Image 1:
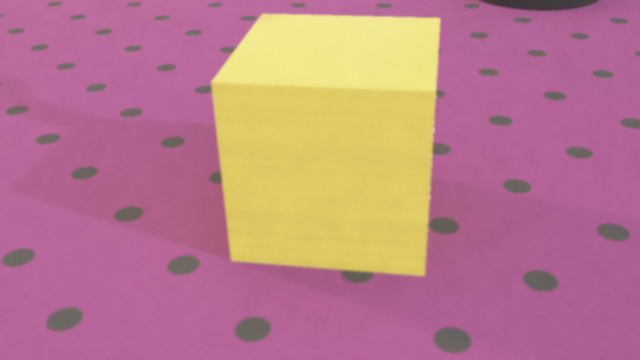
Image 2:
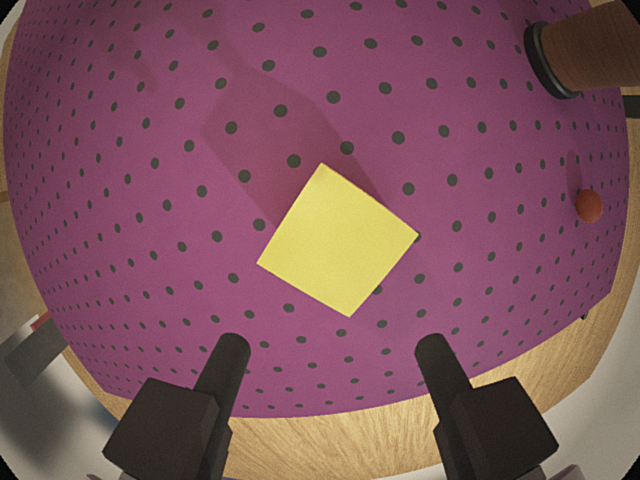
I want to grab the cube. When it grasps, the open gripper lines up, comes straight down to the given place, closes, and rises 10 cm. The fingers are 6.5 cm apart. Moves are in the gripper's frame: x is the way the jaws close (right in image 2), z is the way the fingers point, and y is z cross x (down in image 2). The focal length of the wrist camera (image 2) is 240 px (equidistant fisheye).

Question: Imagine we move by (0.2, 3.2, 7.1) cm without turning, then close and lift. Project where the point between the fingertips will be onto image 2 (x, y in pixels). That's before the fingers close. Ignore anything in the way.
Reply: (332, 311)

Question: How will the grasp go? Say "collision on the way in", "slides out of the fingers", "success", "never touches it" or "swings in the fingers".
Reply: never touches it
